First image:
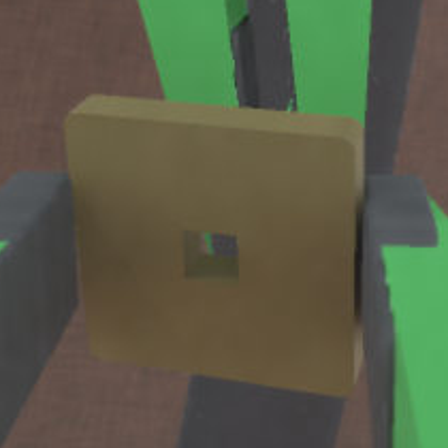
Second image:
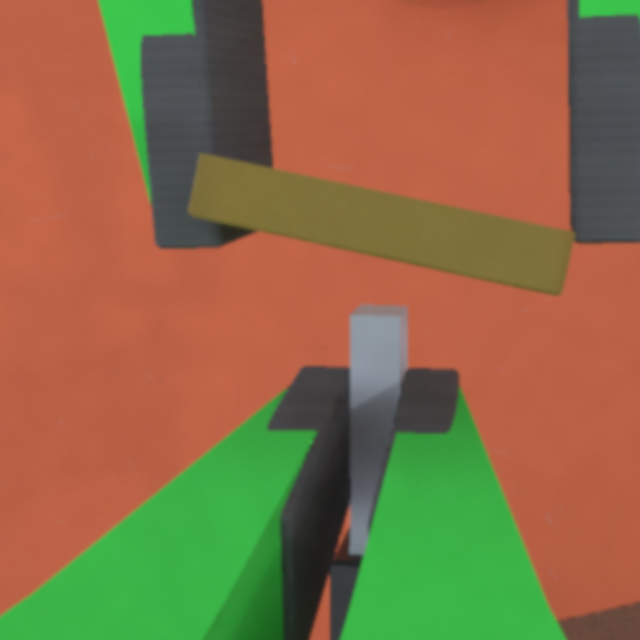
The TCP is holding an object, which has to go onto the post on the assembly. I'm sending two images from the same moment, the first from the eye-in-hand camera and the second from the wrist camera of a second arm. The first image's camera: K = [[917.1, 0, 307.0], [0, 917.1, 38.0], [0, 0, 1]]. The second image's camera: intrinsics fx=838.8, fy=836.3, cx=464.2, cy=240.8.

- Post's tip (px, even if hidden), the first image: (280, 312)
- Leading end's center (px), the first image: (226, 232)
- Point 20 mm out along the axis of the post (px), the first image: (266, 393)
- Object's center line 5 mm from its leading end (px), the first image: (213, 253)
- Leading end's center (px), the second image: (401, 250)
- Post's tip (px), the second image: (380, 310)
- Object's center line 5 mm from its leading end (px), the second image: (410, 208)
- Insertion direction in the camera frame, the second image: [-0.02, 0.99, 0.13]
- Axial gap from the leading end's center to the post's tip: 11.1 mm
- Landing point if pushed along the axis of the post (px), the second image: (400, 343)
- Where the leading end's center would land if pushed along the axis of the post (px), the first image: (237, 199)
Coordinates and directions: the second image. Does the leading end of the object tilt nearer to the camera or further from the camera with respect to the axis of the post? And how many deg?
5 degrees nearer
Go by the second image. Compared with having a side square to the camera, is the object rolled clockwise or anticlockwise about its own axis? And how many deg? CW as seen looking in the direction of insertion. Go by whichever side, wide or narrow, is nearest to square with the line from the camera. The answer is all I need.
10 degrees clockwise
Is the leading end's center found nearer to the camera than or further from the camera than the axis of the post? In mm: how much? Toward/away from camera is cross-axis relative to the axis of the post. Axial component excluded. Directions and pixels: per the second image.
18.7 mm nearer
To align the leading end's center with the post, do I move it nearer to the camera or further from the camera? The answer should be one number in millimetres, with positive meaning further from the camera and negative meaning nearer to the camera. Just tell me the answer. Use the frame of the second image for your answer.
18.7
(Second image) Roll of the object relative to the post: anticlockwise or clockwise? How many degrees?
1 degree clockwise
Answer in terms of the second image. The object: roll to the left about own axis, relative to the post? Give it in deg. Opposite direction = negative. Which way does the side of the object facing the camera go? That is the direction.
1
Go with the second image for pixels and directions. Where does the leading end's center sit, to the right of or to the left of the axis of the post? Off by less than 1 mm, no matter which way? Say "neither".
Right
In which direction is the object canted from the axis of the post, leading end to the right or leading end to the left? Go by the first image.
Right
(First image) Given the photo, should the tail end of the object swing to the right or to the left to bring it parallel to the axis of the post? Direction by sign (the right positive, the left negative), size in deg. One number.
8
